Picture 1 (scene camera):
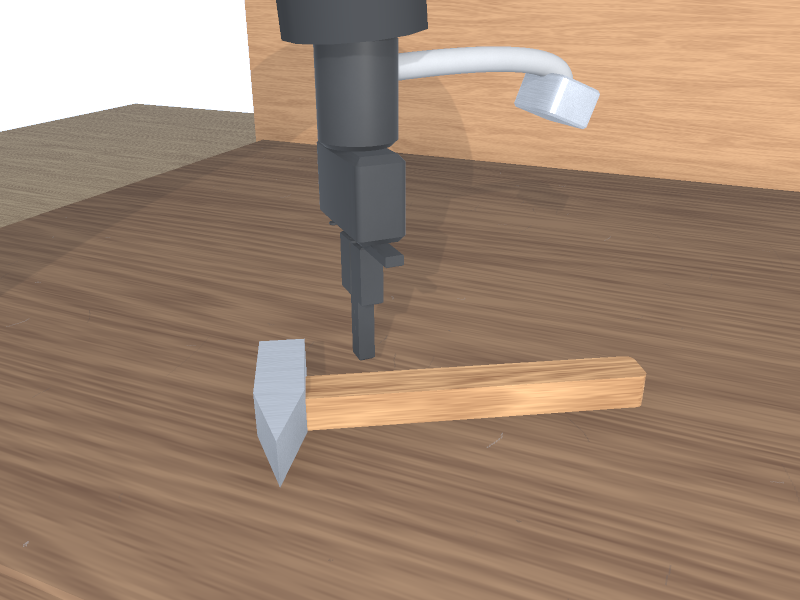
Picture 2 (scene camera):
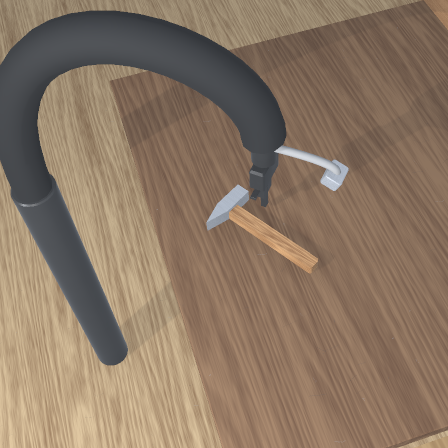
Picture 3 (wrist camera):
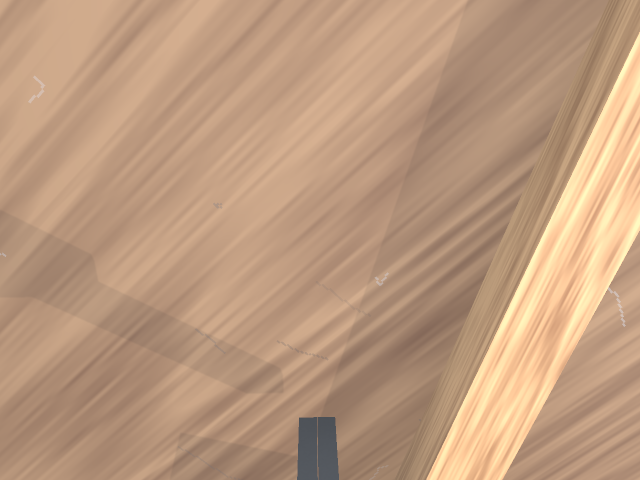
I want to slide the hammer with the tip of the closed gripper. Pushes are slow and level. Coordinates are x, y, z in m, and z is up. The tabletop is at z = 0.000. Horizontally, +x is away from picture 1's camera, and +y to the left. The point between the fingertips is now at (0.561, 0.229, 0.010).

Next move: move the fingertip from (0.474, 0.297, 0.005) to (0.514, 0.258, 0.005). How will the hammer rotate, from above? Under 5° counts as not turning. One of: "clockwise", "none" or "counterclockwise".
none
